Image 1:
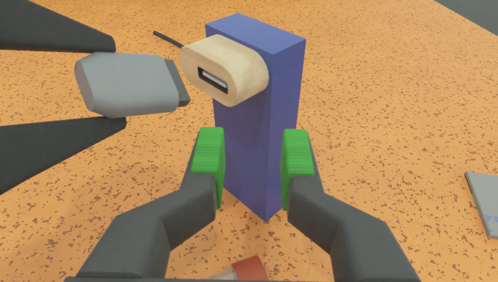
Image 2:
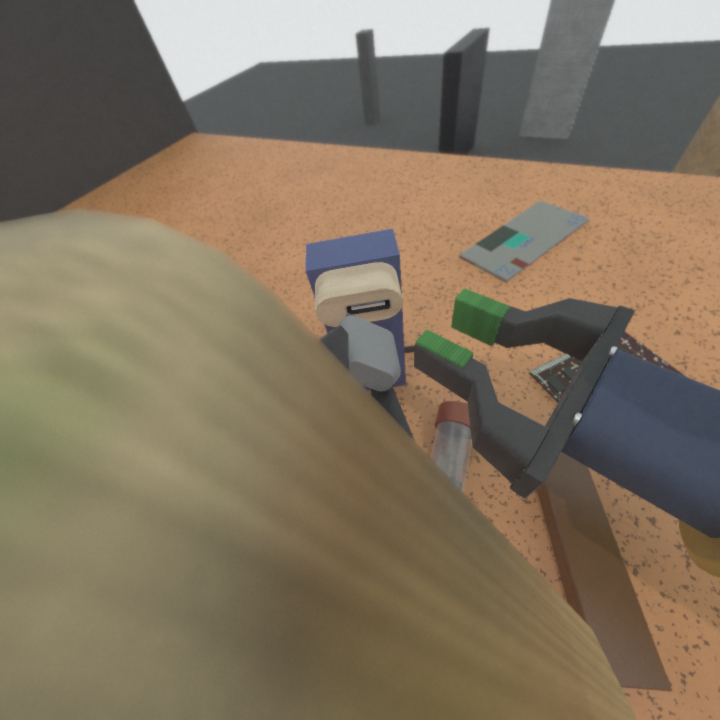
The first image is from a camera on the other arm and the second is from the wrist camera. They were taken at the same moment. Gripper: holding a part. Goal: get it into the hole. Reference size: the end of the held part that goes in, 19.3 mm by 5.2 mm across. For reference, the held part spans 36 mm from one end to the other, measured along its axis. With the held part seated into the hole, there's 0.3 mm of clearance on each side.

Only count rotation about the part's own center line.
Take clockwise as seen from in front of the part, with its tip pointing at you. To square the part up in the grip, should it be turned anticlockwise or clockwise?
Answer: anticlockwise
